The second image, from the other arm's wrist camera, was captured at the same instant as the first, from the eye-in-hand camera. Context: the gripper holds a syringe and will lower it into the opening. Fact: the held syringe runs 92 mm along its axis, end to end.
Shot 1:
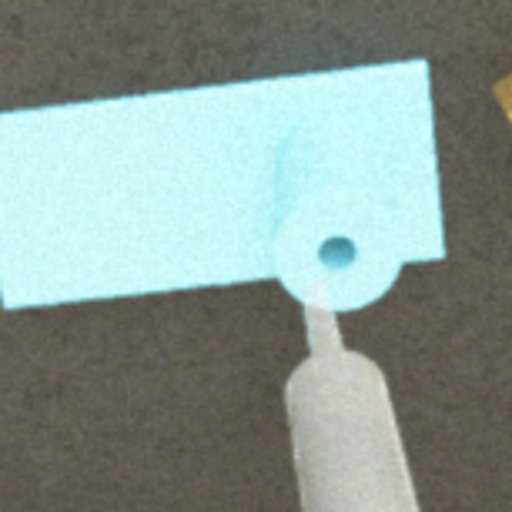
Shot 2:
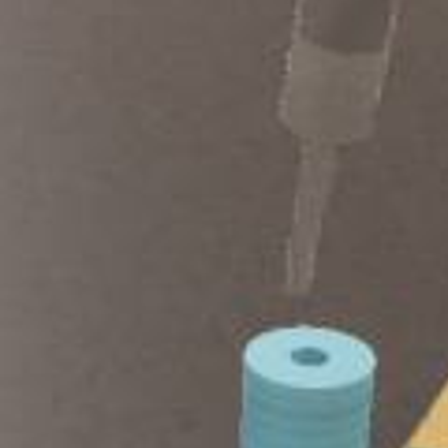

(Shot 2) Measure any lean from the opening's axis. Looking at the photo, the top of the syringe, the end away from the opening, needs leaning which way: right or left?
left

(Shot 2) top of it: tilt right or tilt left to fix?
left

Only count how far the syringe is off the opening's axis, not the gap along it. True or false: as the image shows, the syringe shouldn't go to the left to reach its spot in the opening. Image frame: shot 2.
True

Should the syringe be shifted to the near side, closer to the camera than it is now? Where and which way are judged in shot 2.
No
